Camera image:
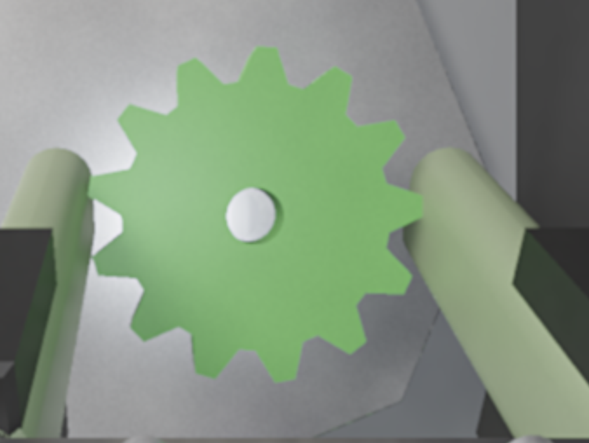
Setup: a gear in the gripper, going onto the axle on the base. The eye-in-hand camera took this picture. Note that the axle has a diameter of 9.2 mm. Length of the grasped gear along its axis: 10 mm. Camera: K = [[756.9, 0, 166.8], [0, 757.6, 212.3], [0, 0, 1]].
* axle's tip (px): (235, 214)
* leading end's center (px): (248, 214)
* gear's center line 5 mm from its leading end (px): (252, 215)
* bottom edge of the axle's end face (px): (235, 239)
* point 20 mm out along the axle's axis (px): (246, 214)
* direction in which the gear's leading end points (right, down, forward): [-0.02, -0.03, 1.00]
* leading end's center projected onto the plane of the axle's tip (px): (247, 214)

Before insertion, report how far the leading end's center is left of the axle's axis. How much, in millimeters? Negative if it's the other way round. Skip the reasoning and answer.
-2.2
